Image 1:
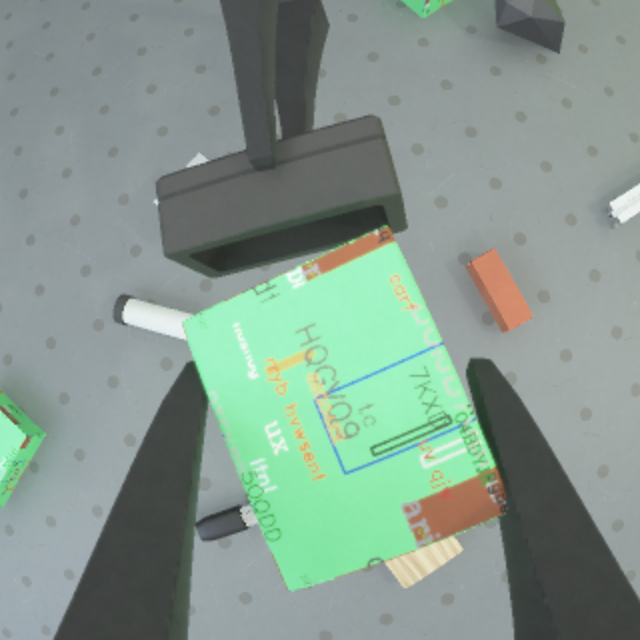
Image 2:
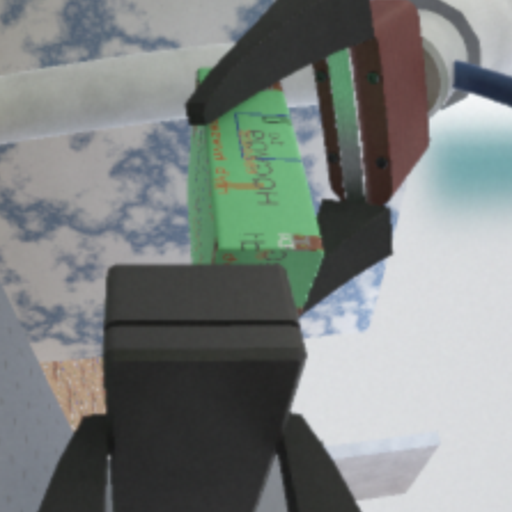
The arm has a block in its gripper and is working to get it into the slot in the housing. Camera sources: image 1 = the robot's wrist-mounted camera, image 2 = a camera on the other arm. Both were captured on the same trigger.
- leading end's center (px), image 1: (292, 283)
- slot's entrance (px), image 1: (292, 241)
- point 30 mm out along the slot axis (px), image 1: (312, 343)
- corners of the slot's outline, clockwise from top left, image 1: (185, 255), (382, 203), (390, 230), (220, 272)
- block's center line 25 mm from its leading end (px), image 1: (331, 376)
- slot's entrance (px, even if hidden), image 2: (188, 369)
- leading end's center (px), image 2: (253, 316)
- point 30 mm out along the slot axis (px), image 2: (182, 283)
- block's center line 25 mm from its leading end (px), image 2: (244, 240)
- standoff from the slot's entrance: 16.1 mm
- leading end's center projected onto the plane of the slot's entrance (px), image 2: (262, 364)
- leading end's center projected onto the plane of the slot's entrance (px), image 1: (281, 223)
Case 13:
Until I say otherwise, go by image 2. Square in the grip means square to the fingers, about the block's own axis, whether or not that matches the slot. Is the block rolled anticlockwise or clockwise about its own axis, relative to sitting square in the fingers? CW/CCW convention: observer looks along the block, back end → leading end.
anticlockwise
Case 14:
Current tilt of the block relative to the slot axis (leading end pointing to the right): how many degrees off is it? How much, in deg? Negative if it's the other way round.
-2
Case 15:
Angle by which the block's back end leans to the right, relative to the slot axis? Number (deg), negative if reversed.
2
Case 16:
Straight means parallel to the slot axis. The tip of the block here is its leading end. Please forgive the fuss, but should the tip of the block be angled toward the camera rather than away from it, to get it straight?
Yes
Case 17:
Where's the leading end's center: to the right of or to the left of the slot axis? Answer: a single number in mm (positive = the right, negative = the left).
17.3
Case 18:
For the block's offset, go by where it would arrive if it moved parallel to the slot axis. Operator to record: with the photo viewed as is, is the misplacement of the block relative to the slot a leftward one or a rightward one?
Rightward
